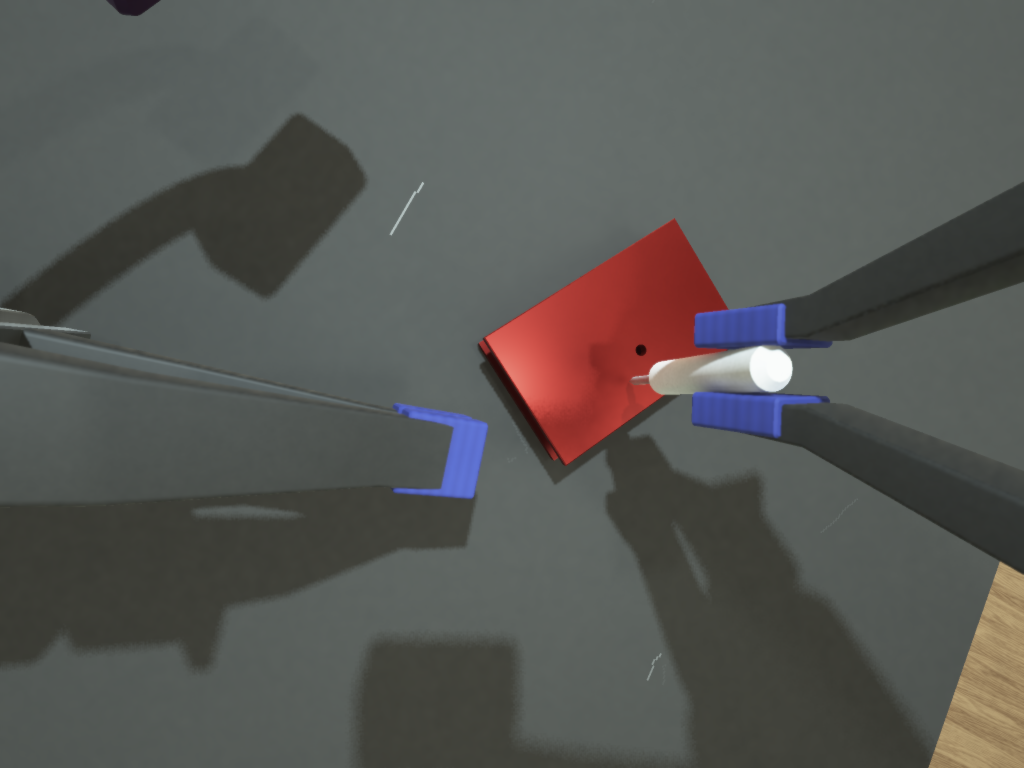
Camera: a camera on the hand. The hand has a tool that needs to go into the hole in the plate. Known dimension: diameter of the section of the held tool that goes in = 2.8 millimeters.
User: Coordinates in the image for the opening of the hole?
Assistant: (641, 350)
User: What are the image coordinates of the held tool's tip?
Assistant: (629, 381)
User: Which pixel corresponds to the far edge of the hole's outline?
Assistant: (646, 349)
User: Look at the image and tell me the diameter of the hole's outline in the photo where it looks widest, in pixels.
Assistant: 12 px
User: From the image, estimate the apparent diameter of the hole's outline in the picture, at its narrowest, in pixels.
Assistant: 11 px
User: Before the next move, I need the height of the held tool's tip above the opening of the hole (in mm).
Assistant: 1.0 mm
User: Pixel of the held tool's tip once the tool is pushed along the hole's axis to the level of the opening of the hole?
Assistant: (628, 381)
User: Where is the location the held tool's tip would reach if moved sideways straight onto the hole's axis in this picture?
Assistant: (642, 349)
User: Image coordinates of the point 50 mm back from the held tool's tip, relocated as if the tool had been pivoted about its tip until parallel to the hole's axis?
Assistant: (724, 372)
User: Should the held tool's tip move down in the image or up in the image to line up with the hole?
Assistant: Up
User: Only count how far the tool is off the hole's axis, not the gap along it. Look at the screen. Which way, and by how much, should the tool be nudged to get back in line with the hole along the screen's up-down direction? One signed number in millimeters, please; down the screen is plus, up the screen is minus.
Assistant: -10.0 mm
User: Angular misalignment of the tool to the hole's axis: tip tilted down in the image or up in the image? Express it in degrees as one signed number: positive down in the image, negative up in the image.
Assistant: 0
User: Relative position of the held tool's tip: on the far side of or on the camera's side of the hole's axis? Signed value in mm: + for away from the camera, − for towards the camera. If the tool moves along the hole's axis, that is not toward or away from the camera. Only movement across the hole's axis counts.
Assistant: -6.7
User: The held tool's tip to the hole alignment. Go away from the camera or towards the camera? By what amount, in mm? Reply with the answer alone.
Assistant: Away, 6.7 mm
